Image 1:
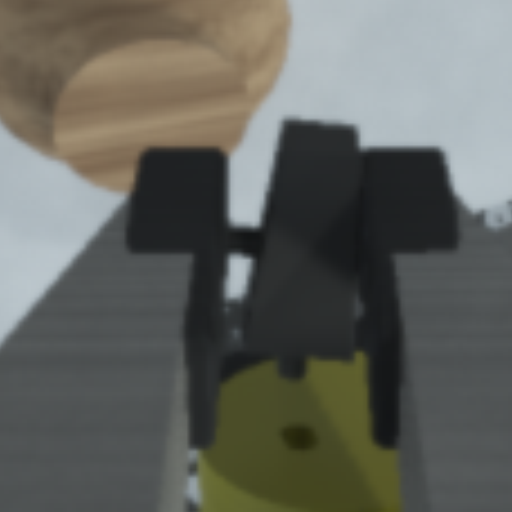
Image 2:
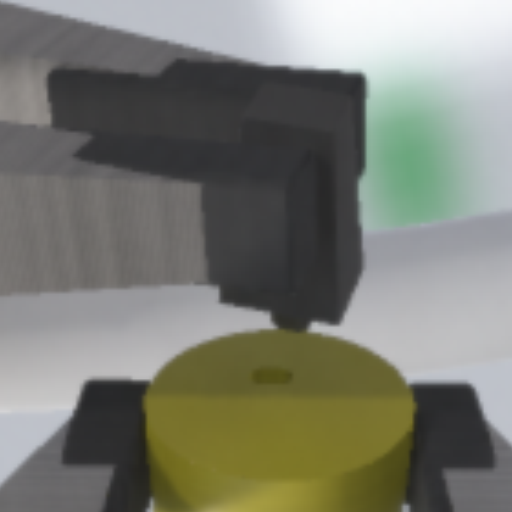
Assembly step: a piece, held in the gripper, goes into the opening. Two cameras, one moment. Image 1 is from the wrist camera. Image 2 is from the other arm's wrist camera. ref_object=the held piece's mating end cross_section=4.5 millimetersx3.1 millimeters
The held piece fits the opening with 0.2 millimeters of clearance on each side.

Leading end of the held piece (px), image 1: (291,369)
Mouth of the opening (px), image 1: (299,437)
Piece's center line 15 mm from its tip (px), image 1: (308,236)
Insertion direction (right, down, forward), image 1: [0.01, 0.89, 0.46]
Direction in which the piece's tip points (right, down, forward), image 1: [-0.11, 0.90, 0.42]
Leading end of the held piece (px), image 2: (291,322)
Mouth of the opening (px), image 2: (271,376)
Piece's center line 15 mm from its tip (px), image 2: (294,203)
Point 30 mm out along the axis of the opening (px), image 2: (273,115)
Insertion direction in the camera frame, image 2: [-0.02, 0.79, 0.61]
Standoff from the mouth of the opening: 6.9 mm
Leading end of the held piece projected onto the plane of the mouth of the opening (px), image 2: (290,376)
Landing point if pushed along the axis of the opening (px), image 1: (292,426)

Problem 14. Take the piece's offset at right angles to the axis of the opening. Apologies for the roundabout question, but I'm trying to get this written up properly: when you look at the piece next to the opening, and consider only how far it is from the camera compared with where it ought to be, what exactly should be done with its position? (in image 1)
Move it closer to the camera

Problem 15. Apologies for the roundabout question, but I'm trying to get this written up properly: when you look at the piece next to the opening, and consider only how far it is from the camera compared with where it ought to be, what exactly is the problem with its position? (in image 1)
It's too far from the camera

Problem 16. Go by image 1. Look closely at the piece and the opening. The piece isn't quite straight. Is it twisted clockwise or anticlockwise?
clockwise

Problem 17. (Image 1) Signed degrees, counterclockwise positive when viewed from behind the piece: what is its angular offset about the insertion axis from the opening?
-18

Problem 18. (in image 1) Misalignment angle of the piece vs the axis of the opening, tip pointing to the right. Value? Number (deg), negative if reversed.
-7

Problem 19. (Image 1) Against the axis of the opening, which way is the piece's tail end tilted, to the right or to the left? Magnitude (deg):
7 degrees right

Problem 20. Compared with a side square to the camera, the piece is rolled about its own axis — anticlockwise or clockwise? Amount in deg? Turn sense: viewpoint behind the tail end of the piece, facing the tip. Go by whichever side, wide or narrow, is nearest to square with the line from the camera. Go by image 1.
Can't tell exactly from this view: probably between 10 degrees clockwise and 32 degrees anticlockwise. I'd look again from closer, or from another side.

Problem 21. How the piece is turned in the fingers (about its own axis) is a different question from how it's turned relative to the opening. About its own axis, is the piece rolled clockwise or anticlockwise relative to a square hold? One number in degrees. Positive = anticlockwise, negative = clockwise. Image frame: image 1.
0

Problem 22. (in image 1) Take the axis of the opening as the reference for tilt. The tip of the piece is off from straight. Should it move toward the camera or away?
away

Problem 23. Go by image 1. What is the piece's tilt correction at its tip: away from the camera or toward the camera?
The tip needs 2° away from the camera.
